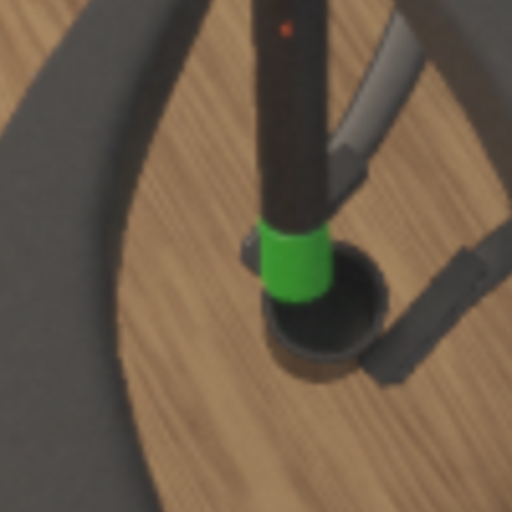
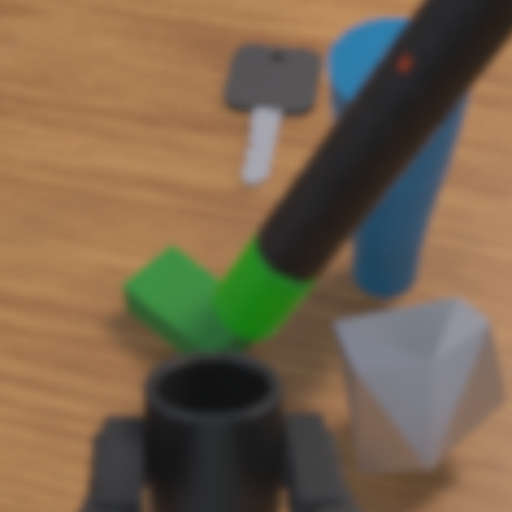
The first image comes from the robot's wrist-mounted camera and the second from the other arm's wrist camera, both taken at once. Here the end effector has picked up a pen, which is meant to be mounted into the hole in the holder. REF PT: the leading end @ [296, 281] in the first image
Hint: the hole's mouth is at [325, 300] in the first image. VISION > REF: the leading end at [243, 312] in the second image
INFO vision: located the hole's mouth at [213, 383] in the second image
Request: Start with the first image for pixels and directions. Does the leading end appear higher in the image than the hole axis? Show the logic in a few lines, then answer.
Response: Leading end at [296, 281], hole at [325, 300]
Gap along the axis ≈ 9.6 mm
Pushed straight in, it lands at [295, 291]
Its miss has a component of 8.9 px toward the top of the picture
Scale that way ≈ 6.45 px/mm
Offset = 8.9 / 6.45 = 1.4 mm
=> Yes
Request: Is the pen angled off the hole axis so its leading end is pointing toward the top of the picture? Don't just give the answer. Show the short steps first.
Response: Leading end at [296, 281]
30 mm back along its center line: [293, 123]
If it were straight, that would be at [298, 241]
The difference has a component of 127.6 px toward the top of the picture
At about 7.43 px/mm, that's 127.6 / 7.43 = 17.2 mm
Its rear end leans asin(17.2 / 30) = 35° that way, so its leading end points toward the bottom of the picture
=> No
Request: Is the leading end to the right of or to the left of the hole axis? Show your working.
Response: Leading end at [296, 281], hole at [325, 300]
Gap along the axis ≈ 9.6 mm
Pushed straight in, it lands at [295, 291]
Its miss has a component of 29.8 px left
Scale that way ≈ 6.65 px/mm
Offset = 29.8 / 6.65 = 4.5 mm
=> Left
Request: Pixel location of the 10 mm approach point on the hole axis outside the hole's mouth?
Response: [327, 289]
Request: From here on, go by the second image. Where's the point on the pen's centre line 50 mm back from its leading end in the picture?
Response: [438, 56]
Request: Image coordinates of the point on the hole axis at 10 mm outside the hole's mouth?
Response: [212, 317]
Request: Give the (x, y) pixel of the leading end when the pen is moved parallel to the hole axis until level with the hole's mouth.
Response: [243, 374]
